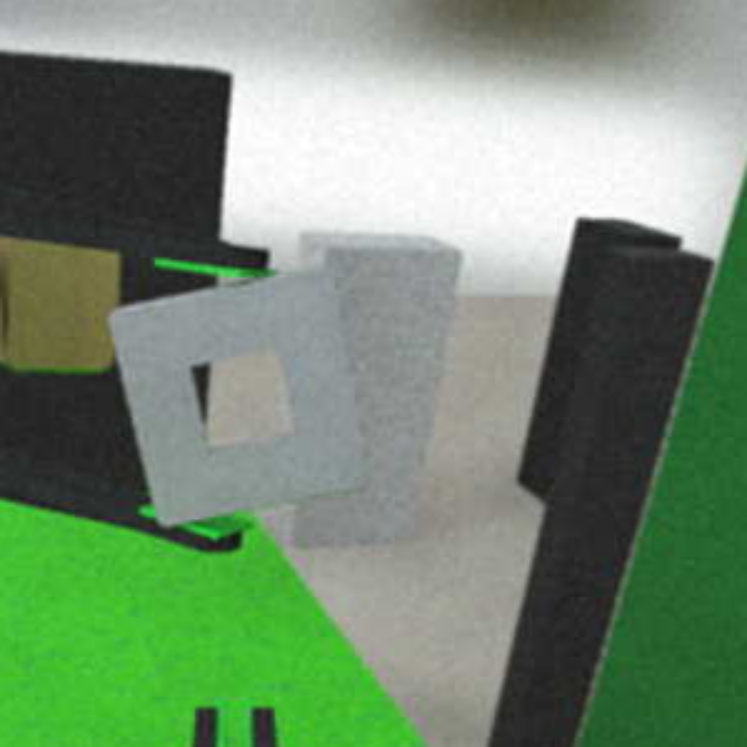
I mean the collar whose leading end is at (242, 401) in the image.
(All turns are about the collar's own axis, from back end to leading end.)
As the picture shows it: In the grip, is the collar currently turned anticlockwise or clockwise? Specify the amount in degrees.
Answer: anticlockwise, 17°

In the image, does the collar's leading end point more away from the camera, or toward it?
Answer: toward

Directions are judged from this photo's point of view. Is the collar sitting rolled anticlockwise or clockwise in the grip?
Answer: anticlockwise

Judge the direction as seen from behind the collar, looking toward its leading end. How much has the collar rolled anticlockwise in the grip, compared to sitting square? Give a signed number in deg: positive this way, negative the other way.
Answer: -17
